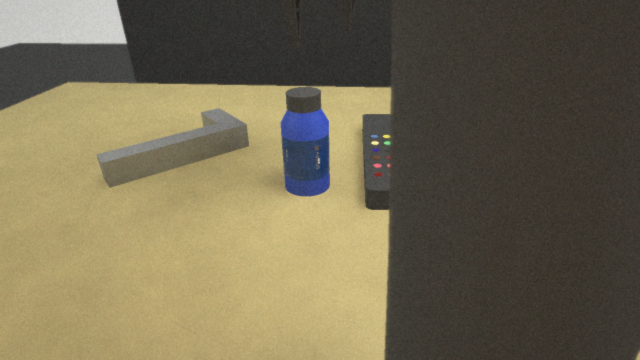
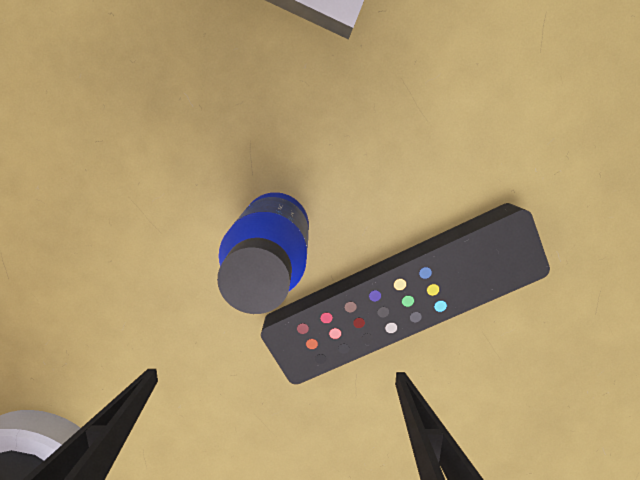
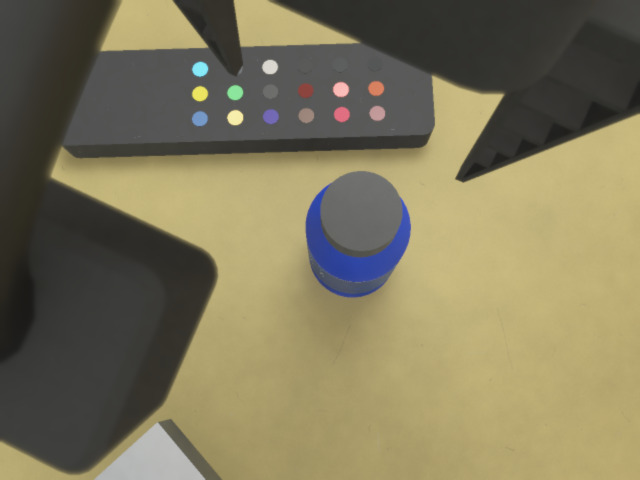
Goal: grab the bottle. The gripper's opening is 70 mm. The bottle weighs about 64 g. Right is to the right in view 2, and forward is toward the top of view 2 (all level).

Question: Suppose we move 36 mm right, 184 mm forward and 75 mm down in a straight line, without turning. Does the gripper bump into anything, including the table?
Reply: No.
